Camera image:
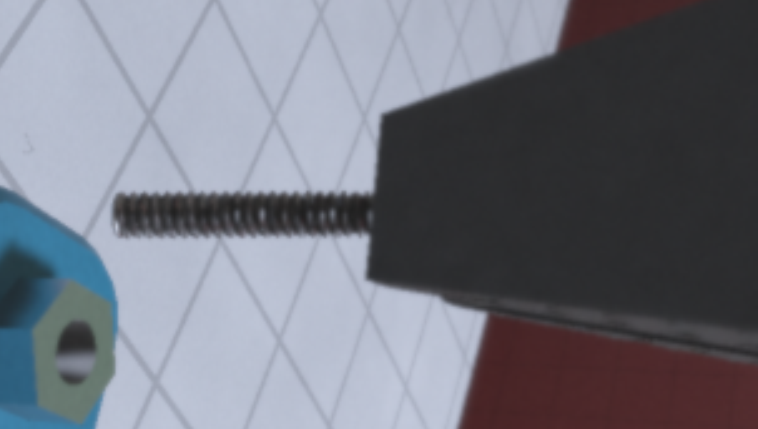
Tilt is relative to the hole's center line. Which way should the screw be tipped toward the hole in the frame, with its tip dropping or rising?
rising

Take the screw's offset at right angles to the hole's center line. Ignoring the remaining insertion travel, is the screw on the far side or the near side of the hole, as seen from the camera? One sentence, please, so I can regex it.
It is on the far side.

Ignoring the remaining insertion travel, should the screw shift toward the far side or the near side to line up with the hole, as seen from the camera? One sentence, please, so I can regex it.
It should shift toward the near side.

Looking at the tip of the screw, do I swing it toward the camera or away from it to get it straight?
Away

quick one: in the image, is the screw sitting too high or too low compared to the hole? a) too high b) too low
a

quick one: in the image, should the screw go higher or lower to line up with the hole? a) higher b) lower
b

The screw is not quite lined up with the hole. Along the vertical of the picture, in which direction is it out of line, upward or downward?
Upward
